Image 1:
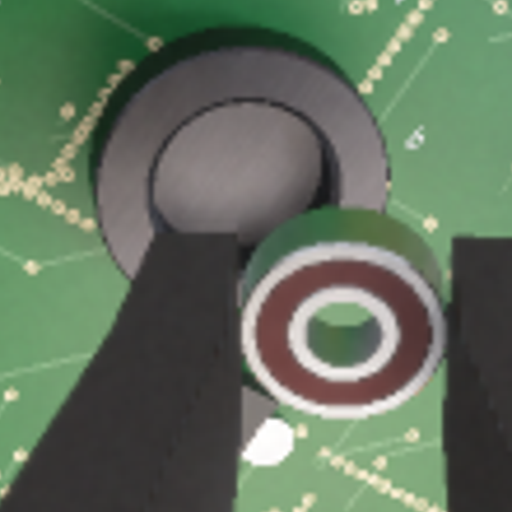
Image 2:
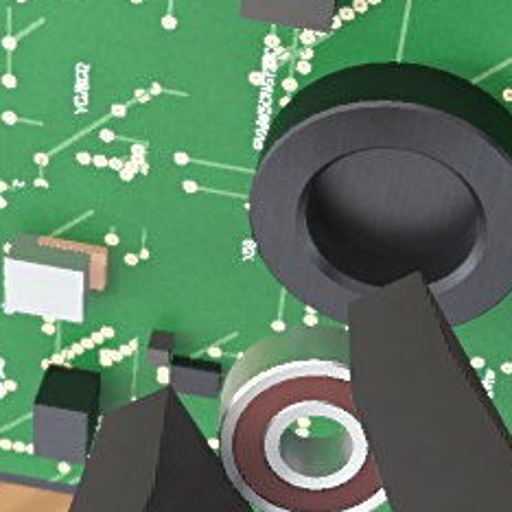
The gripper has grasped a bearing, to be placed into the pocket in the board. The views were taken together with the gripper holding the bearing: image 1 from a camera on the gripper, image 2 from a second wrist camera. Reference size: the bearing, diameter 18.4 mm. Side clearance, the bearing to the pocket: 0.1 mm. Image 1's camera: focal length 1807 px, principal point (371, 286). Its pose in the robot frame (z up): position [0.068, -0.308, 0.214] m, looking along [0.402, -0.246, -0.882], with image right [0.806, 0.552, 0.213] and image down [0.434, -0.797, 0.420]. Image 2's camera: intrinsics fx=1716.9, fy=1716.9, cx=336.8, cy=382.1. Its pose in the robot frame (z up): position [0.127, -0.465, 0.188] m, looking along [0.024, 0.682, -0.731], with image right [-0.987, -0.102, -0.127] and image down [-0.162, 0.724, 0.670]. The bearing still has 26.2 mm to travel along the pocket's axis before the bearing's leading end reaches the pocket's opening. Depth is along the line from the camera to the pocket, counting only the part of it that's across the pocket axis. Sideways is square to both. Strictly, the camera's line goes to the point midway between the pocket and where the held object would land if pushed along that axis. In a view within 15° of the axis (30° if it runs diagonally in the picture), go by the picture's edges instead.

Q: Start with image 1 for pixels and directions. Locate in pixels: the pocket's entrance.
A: (245, 191)

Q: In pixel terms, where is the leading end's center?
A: (344, 294)

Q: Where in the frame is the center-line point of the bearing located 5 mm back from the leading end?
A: (343, 324)

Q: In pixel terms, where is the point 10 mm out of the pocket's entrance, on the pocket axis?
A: (260, 229)

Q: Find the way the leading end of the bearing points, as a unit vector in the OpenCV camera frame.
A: [-0.01, -0.52, 0.85]

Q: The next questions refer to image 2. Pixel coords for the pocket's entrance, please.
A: (390, 226)

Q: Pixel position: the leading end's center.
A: (316, 407)

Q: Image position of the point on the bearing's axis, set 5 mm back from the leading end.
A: (316, 436)

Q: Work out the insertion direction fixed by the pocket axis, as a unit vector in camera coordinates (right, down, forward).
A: [0.13, -0.67, 0.73]

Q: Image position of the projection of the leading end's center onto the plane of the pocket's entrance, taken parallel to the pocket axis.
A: (349, 241)

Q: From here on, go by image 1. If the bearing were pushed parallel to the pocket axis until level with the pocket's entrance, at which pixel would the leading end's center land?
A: (293, 187)

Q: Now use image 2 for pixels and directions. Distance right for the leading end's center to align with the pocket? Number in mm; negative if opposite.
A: 4.0

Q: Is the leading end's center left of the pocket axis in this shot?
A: Yes

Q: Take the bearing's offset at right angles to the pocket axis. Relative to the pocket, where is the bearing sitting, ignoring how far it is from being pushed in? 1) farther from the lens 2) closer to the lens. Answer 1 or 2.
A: 1

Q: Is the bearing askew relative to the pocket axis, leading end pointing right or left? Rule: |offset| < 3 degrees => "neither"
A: Left

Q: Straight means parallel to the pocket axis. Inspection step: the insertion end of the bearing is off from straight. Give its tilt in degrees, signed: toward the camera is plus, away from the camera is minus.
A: -12°

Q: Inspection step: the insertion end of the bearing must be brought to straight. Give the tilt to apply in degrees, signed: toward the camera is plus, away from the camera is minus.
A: 12°
